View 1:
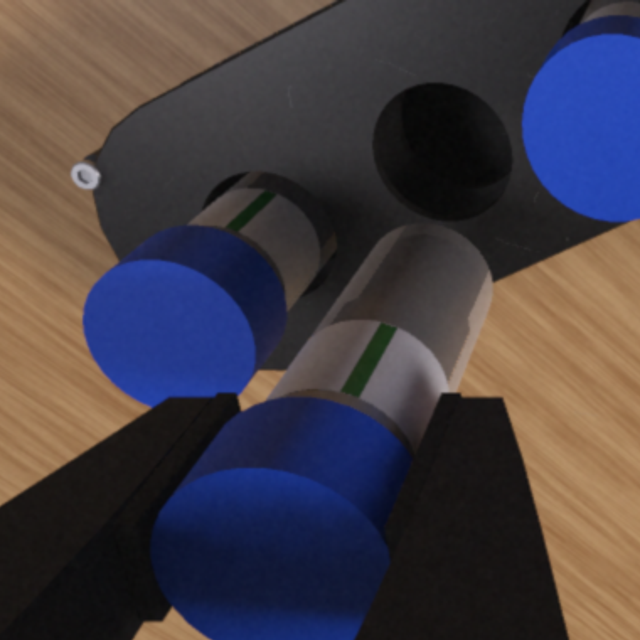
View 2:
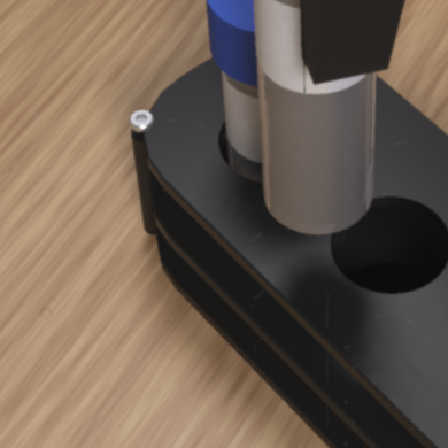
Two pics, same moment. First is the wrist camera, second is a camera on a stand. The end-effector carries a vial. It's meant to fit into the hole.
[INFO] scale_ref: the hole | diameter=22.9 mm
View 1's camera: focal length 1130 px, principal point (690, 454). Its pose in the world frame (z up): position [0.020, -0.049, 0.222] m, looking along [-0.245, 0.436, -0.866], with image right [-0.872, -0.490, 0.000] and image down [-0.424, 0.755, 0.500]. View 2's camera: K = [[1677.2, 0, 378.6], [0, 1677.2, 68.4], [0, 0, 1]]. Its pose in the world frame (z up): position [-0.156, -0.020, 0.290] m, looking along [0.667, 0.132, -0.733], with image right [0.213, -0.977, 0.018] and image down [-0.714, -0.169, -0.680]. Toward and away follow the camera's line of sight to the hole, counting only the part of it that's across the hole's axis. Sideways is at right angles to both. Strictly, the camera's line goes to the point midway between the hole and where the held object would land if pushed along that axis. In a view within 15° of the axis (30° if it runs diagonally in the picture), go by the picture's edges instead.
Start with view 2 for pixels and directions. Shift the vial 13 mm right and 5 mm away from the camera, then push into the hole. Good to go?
Yes. It's already straight, so go ahead.
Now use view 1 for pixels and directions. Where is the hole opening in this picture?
(442, 154)
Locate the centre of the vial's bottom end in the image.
(430, 281)
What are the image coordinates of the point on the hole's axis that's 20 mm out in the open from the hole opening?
(417, 190)
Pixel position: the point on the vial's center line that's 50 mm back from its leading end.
(345, 440)
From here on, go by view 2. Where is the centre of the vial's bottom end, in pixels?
(318, 194)
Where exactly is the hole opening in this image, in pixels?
(391, 244)
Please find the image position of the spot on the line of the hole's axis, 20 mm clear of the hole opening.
(393, 176)
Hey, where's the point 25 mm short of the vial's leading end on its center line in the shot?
(317, 100)
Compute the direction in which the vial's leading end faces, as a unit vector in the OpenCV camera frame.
[-0.02, 0.68, 0.73]
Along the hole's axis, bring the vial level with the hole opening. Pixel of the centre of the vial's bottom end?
(319, 263)
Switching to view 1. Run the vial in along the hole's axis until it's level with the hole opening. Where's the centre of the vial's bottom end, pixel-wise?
(454, 237)
